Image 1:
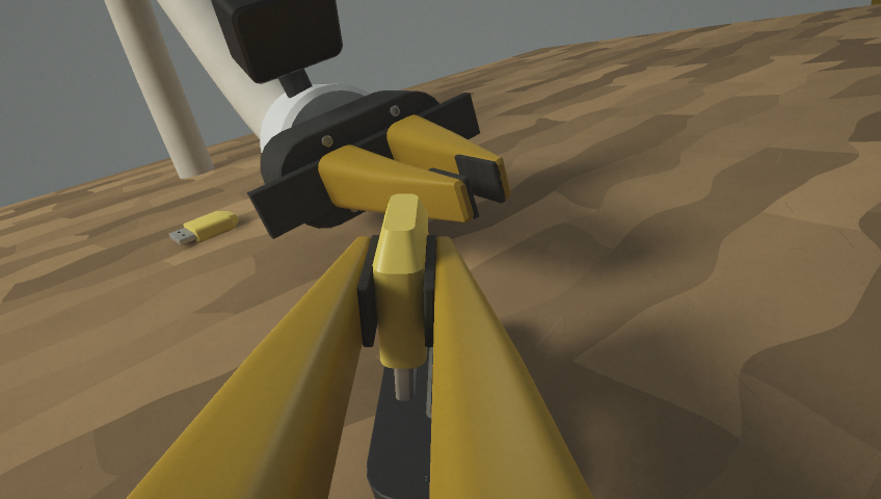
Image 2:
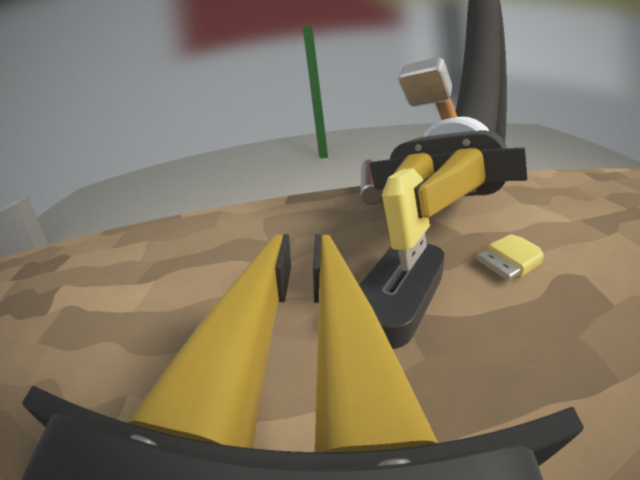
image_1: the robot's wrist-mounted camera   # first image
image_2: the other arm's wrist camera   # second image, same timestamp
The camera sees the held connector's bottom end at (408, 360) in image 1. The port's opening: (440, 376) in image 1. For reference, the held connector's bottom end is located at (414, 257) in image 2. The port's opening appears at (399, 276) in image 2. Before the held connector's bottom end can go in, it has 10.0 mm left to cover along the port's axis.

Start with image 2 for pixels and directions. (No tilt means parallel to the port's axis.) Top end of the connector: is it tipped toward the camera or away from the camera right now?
away
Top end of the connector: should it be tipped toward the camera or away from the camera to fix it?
toward
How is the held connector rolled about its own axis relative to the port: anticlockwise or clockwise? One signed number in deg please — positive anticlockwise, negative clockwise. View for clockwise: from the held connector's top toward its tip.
0
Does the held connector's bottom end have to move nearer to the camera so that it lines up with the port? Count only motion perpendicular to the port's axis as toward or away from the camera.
yes
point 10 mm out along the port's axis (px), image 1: (432, 346)
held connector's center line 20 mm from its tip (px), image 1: (405, 294)
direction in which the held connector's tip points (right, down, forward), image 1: [0.00, 0.88, 0.48]
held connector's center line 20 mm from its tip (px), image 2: (409, 218)
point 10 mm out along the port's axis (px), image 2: (399, 259)
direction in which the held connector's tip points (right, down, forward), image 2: [0.24, 0.91, 0.33]
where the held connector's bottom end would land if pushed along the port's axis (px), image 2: (413, 274)
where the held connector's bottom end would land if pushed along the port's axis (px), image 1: (417, 390)
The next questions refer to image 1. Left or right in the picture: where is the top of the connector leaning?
Right
